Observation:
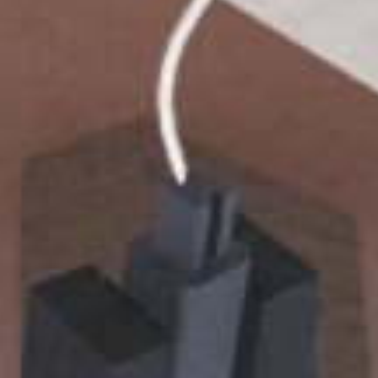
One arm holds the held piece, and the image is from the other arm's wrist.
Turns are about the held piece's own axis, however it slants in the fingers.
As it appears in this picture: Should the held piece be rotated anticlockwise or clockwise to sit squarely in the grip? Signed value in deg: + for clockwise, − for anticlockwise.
8
